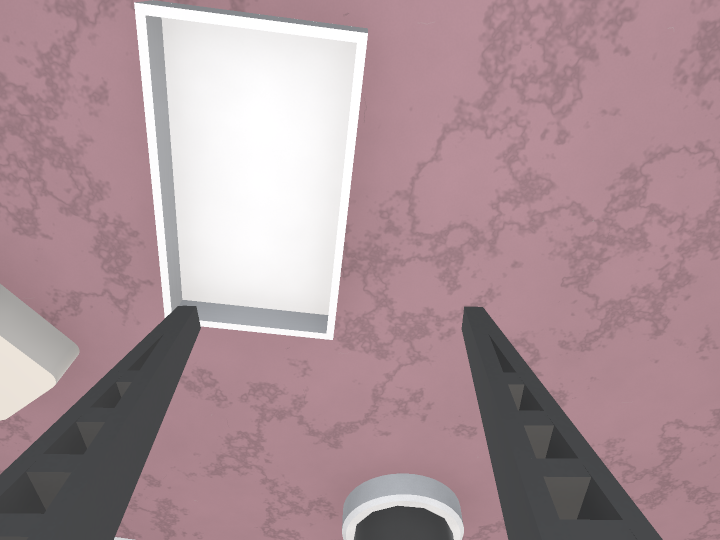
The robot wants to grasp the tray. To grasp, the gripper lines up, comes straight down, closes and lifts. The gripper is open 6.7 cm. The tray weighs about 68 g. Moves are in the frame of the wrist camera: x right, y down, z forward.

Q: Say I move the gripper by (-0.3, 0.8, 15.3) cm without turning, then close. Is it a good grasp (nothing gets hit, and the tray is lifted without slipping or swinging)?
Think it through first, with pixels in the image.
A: Open fingertips: (280, 304) and (400, 305)
Their height above the table: 0.9 cm
Way in: clear.
The fingers overlap it by 1.1 cm from their tips.
Width at the pads: 0.4 cm
Once gripped, the pads press on it head-on.
Weight: about 68 g
Center of mass: (256, 189), 7.6 cm horizontally from the middle of where it's gripped
The pads can hold that.
Answer: Yes

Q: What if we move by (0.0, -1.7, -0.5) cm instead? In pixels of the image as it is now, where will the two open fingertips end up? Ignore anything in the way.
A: (192, 250) and (466, 250)

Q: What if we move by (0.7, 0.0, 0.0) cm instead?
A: (227, 317) and (491, 317)

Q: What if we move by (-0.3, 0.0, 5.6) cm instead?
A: (239, 302) and (423, 303)

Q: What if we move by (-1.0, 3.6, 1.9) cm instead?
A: (184, 436) and (414, 437)
